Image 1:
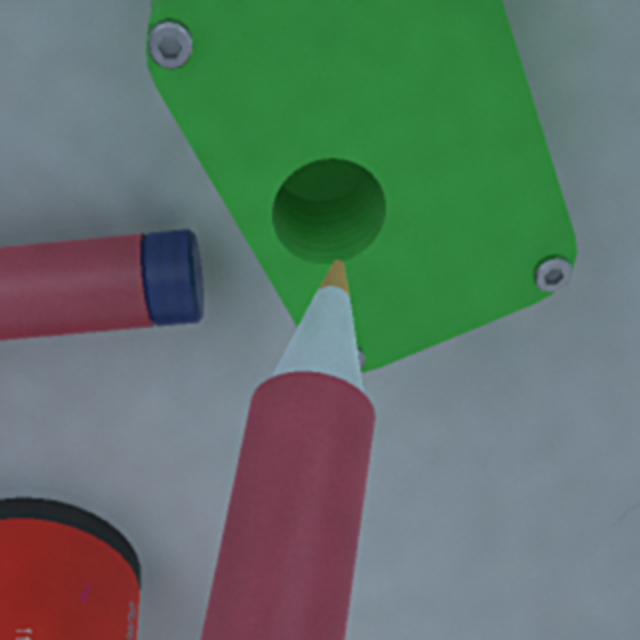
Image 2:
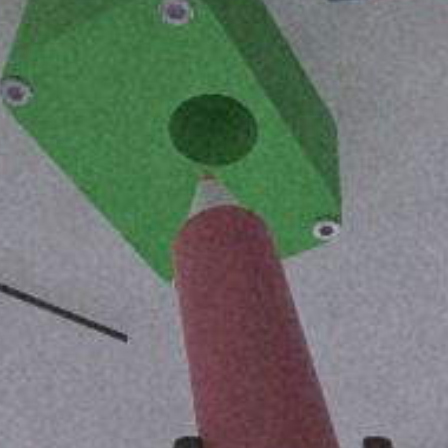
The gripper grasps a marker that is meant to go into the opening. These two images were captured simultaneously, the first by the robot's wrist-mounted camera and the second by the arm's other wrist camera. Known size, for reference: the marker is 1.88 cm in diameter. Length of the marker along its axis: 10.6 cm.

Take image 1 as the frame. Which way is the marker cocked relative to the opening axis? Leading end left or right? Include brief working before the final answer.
Leading end at (338, 264)
50 mm back along its center line: (292, 525)
If it were straight, that would be at (362, 481)
The difference has a component of 75.8 px left
At about 7.44 px/mm, that's 75.8 / 7.44 = 10.2 mm
Its tail end leans asin(10.2 / 50) = 12° that way, so its leading end points right
Answer: Right

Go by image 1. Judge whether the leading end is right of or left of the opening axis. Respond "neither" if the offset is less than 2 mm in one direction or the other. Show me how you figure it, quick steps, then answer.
Leading end at (338, 264), opening at (328, 213)
Gap along the axis ≈ 14.9 mm
Pushed straight in, it lands at (332, 215)
Its miss has a component of 3.9 px right
Scale that way ≈ 5.91 px/mm
Offset = 3.9 / 5.91 = 0.7 mm
Answer: neither

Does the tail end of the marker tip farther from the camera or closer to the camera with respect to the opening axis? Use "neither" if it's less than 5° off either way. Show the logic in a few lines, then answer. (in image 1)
Leading end at (338, 264)
50 mm back along its center line: (292, 525)
If it were straight, that would be at (362, 481)
The difference has a component of 45.6 px farther from the camera
At about 5.21 px/mm, that's 45.6 / 5.21 = 8.8 mm
Its tail end leans asin(8.8 / 50) = 10° that way, so its leading end points closer to the camera
Answer: Farther
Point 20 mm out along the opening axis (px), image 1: (335, 280)
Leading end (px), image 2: (206, 173)
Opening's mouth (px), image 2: (213, 131)
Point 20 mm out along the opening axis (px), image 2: (208, 191)
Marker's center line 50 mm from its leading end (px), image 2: (238, 313)
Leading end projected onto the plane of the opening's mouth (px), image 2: (210, 129)

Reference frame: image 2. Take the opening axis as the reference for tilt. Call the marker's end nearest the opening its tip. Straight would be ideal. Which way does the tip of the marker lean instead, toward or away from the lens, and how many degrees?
Away from the lens, 13°

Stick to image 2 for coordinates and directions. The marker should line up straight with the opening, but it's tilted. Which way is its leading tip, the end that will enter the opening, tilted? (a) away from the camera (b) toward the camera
a
